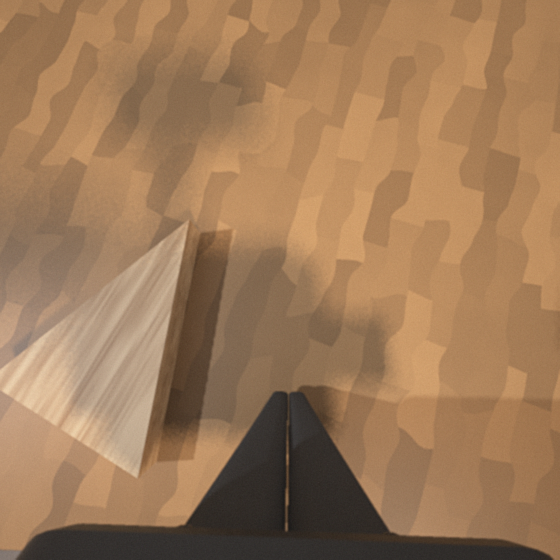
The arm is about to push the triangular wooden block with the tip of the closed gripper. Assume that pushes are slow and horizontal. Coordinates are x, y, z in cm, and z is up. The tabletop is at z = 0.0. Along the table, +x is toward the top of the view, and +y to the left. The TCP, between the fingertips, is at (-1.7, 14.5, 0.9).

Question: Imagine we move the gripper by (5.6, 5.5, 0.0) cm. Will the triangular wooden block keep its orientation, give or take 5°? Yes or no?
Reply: No

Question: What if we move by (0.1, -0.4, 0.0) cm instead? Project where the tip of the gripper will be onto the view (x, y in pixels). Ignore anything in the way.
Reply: (298, 396)

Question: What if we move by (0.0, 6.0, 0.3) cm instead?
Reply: (131, 399)
